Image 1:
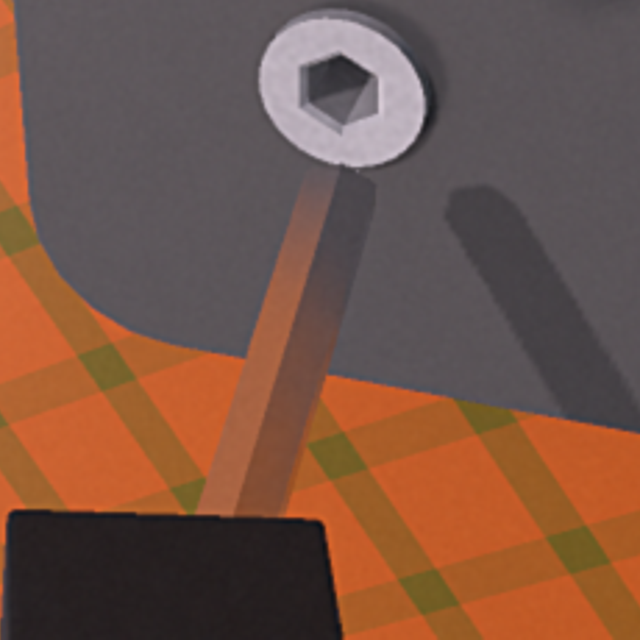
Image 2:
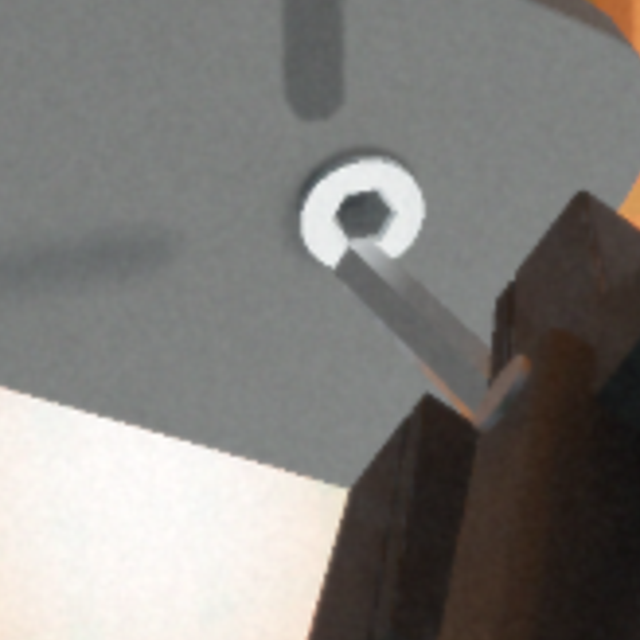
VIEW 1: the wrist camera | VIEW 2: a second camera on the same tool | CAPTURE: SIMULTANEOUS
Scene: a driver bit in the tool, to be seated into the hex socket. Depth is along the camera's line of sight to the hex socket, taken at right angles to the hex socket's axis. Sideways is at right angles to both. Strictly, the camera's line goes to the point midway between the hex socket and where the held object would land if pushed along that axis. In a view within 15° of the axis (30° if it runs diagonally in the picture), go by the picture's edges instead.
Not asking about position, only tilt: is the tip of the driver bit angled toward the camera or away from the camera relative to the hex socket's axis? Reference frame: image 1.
toward
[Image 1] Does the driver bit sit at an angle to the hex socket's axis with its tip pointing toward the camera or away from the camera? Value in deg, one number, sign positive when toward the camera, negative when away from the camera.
11
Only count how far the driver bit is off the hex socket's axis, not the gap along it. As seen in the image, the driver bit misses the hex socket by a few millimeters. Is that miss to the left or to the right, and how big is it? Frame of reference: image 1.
To the right, 3 mm
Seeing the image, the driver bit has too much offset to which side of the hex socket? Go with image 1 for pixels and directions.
The right
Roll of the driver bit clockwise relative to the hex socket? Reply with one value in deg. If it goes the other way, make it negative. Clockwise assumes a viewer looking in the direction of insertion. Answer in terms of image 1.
7
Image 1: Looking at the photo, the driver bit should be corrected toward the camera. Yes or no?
No
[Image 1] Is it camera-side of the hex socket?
Yes.
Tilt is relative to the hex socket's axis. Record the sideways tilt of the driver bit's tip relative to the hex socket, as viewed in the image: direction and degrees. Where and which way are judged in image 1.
Left, 8°
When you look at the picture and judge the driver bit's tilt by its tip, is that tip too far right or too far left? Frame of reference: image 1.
The tip is too far left.
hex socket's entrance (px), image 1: (341, 93)
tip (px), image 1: (341, 187)
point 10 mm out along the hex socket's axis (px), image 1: (294, 176)
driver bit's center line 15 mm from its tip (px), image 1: (282, 378)
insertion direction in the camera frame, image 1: [0.38, -0.43, 0.82]
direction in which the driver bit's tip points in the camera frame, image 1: [0.31, -0.63, 0.71]
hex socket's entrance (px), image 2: (362, 217)
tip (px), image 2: (360, 267)
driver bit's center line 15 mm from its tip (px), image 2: (417, 323)
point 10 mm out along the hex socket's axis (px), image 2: (391, 274)
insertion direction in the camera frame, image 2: [-0.31, -0.50, 0.81]
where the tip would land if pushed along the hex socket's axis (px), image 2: (331, 207)
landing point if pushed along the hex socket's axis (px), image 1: (388, 99)
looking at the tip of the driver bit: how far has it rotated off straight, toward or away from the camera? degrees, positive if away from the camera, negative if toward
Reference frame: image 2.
+11°
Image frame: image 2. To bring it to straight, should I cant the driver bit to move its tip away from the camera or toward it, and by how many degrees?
Tip toward the camera, 11°
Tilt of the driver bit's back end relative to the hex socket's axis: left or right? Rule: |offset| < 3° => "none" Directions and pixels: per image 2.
right
